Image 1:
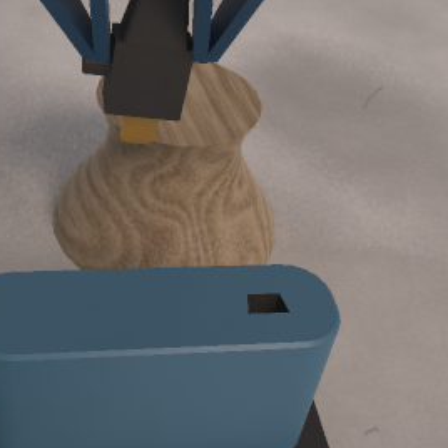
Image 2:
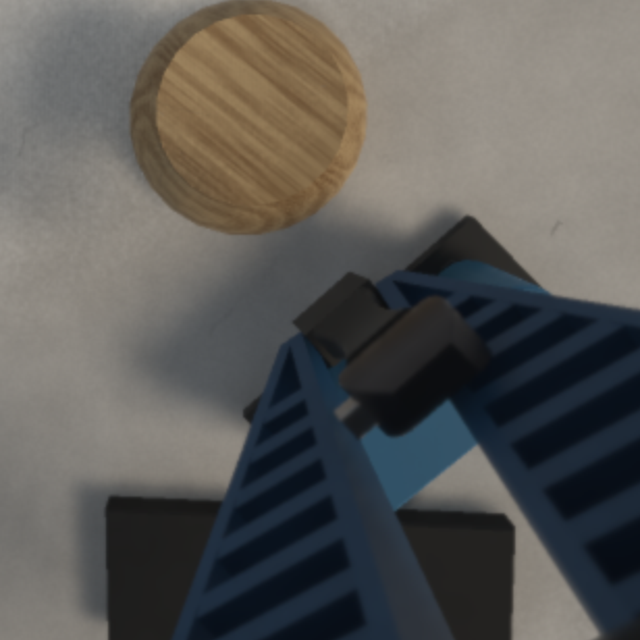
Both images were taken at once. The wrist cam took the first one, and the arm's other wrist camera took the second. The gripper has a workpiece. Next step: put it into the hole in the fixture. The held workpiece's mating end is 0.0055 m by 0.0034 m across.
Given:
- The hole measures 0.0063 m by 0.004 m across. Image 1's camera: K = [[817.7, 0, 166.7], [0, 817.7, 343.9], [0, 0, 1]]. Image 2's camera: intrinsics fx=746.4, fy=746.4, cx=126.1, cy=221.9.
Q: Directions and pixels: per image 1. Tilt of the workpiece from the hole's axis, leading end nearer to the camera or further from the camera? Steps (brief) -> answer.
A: Leading end at [134, 138]
20 mm back along its center line: [157, 19]
If it were straight, that would be at [143, 18]
The difference has a component of 2.0 px further from the camera
At about 3.4 px/mm, that's 2.0 / 3.4 = 0.6 mm
Its back end leans asin(0.6 / 20) = 2° that way, so its leading end points nearer to the camera
=> nearer

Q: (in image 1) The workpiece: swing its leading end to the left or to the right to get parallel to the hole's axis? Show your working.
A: Leading end at [134, 138]
20 mm back along its center line: [157, 19]
If it were straight, that would be at [143, 18]
The difference has a component of 12.8 px to the right
At about 7.04 px/mm, that's 12.8 / 7.04 = 1.8 mm
Its back end leans asin(1.8 / 20) = 5° that way, so its leading end points to the left
=> right

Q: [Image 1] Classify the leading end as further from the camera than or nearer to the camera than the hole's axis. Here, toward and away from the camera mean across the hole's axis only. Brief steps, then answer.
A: Image 1: leading end at [134, 138], hole at [266, 303]
Image 2: leading end at [325, 305], hole at [514, 351]
Let g be the gap along the axis, d the offset away from image 1's camera, and s the offset to the right in image 1
s ≈ -23.9 mm
In image 1 it looks 20.3 mm out along the axis: 0.72 g + 0.68 d + 0.09 s = 20.3
In image 2 it looks -24.8 mm out along the axis: 0.41 g - 0.82 d + 0.4 s = -24.8
Solving: g = 9.3 mm, d = 23.2 mm
=> further
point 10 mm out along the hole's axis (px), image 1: [279, 252]
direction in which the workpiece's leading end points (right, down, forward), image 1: [-0.19, 0.67, 0.72]
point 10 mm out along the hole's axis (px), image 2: [538, 368]
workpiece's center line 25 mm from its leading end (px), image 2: [365, 333]
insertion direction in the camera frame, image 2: [0.13, -0.10, 0.99]
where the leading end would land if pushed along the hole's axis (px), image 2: [318, 294]
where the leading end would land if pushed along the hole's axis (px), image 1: [131, 185]
